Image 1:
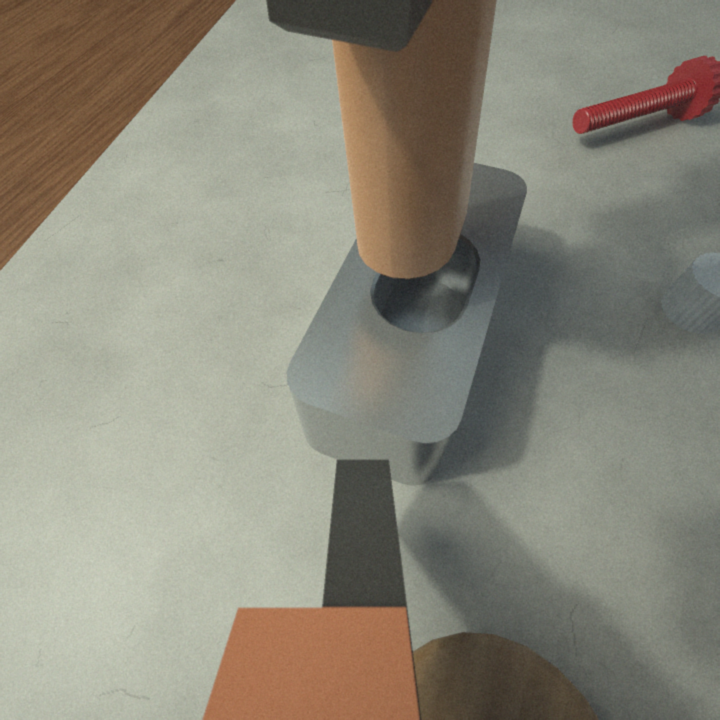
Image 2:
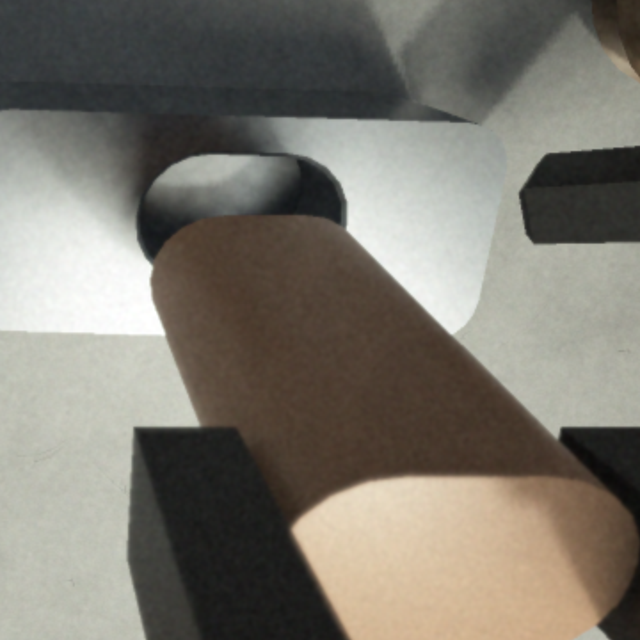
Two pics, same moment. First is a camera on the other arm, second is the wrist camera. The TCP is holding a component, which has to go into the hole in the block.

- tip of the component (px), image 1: (413, 223)
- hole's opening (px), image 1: (426, 275)
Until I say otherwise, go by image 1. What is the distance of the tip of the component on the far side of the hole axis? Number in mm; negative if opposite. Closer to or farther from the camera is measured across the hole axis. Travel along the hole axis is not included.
2.5
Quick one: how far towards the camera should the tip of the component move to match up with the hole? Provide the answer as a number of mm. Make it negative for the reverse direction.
2.5
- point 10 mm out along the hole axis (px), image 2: (255, 236)
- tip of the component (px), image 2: (256, 279)
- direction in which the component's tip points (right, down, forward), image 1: [0.09, 0.53, 0.85]
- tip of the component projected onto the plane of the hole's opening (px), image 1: (408, 267)
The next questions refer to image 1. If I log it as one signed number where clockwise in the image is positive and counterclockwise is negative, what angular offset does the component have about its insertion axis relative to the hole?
-2°
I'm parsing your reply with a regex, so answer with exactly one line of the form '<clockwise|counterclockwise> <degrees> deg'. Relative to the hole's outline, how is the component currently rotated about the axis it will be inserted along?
counterclockwise 2 deg
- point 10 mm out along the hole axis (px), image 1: (430, 252)
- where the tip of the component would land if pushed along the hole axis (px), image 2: (232, 249)
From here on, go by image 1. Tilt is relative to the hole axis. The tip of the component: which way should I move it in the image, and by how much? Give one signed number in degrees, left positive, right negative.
4°
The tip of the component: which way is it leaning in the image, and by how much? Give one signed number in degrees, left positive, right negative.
-4°
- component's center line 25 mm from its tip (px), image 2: (299, 344)
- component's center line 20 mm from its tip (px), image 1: (414, 160)
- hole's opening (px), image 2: (241, 221)
